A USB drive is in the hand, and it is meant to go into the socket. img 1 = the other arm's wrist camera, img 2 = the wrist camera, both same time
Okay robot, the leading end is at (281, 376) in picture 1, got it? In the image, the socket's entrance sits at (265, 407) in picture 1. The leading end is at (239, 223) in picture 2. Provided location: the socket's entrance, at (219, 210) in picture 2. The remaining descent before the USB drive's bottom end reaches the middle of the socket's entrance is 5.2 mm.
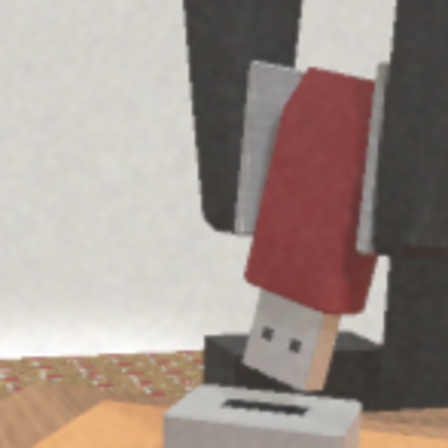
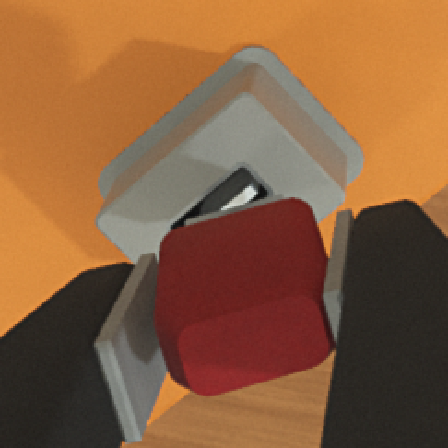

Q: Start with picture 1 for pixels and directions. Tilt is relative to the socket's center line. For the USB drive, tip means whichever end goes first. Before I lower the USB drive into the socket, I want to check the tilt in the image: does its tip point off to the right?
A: No

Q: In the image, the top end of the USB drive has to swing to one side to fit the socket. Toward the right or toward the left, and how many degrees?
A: Toward the left, 11°

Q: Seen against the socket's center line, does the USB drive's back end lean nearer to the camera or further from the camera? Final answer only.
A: nearer

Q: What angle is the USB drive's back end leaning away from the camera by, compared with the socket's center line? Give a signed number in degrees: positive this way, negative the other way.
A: -2

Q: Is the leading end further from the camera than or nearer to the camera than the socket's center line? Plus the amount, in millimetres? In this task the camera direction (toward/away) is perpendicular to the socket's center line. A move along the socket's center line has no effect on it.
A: 2 mm nearer

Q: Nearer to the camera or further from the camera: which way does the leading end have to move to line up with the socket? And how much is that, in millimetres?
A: 2 mm further

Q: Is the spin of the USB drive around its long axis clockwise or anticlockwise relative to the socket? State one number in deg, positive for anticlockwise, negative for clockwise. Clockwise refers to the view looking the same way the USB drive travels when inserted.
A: -28

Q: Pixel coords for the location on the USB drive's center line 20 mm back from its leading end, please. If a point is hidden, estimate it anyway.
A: (315, 242)

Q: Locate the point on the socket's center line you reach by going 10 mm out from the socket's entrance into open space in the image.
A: (268, 340)

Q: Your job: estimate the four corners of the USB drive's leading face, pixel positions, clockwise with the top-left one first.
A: (241, 363), (261, 361), (323, 390), (303, 392)

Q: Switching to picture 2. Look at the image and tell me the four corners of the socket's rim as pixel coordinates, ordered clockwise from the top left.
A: (168, 227), (242, 164), (270, 193), (196, 255)

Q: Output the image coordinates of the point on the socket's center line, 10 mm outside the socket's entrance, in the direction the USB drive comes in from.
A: (209, 243)

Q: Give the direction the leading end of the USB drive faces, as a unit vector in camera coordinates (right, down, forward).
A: [-0.15, -0.20, 0.97]

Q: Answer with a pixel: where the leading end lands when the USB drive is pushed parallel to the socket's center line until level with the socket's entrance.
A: (243, 207)

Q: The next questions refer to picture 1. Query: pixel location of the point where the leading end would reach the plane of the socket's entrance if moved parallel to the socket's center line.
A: (279, 411)
